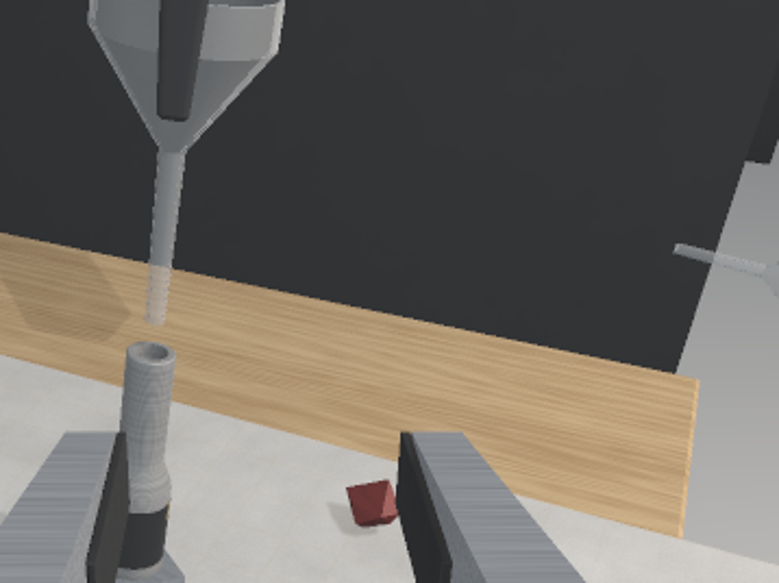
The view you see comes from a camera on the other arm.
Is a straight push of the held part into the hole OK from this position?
Yes. It's lined up and straight, so guide it straight in.
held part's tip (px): [154, 321]
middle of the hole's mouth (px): [151, 351]
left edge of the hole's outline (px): [133, 349]
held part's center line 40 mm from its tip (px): [171, 160]
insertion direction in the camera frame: [-0.14, 0.81, 0.57]
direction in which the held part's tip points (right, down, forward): [-0.14, 0.81, 0.57]
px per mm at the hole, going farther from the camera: 1.8
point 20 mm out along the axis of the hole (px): [159, 277]
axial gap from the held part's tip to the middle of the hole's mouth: 8 mm
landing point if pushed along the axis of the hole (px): [151, 351]
